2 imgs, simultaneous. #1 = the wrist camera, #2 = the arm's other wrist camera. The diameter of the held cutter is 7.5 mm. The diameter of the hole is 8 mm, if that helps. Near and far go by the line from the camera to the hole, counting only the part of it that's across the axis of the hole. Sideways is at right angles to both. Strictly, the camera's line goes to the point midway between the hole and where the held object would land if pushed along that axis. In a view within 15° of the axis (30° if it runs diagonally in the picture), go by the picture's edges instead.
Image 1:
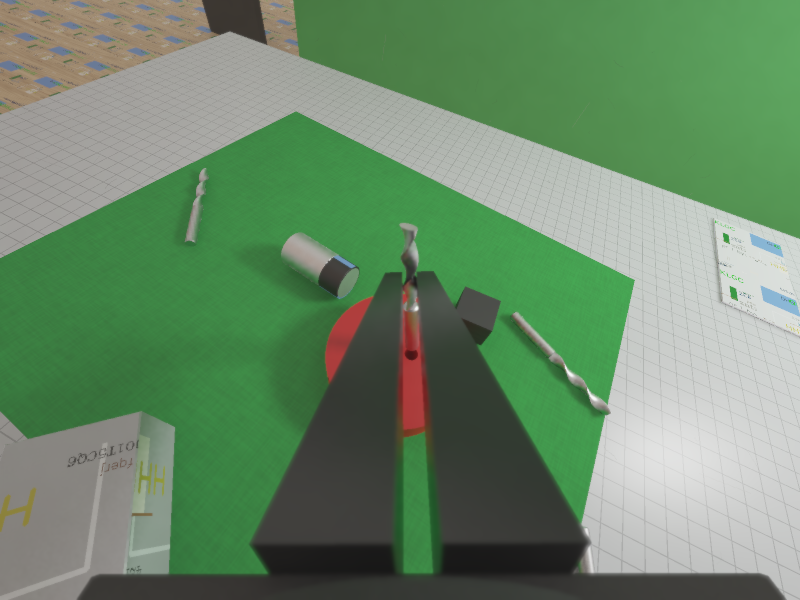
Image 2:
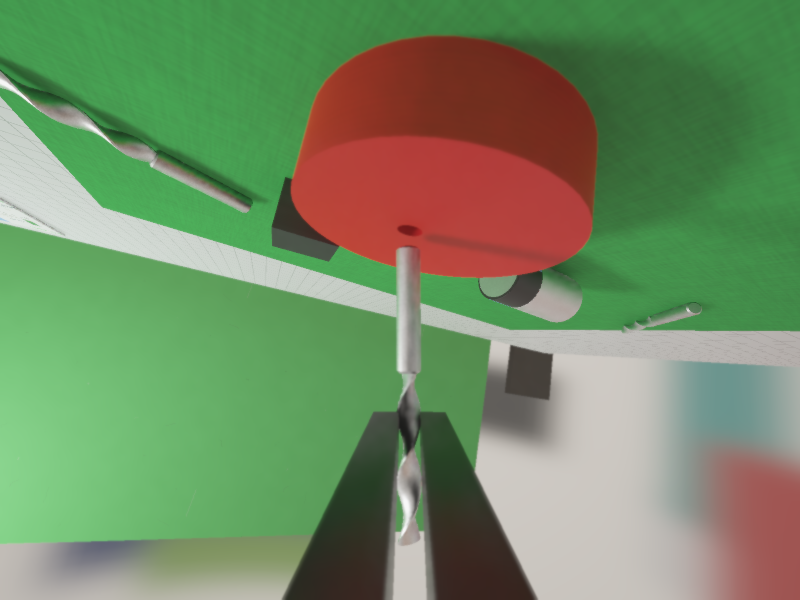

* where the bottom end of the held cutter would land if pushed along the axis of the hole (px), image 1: [410, 349]
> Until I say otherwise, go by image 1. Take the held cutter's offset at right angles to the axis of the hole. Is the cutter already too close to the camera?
No
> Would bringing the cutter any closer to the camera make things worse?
No
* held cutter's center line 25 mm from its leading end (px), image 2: [408, 327]
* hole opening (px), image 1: [411, 353]
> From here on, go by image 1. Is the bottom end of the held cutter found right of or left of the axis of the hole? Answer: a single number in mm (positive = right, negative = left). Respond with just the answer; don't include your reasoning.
-1
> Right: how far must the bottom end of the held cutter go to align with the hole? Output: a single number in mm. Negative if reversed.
1
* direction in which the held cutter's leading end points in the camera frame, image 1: [0.04, 0.63, 0.78]
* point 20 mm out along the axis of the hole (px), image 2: [398, 293]
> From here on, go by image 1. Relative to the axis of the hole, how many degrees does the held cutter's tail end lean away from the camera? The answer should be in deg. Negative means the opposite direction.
1
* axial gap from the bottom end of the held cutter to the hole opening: 5 mm
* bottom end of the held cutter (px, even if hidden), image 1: [411, 345]
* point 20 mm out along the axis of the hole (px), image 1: [417, 338]
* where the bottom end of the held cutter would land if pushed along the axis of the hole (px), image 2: [410, 234]
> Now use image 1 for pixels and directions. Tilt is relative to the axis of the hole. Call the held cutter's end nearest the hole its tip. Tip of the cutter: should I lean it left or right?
Left.
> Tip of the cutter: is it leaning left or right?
Right.
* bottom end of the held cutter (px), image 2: [408, 248]
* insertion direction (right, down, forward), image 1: [-0.13, 0.55, 0.82]
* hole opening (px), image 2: [409, 230]
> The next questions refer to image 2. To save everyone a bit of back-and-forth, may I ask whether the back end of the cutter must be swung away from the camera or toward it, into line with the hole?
Toward
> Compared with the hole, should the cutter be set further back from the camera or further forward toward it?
Further forward
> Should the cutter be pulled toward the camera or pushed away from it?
pulled
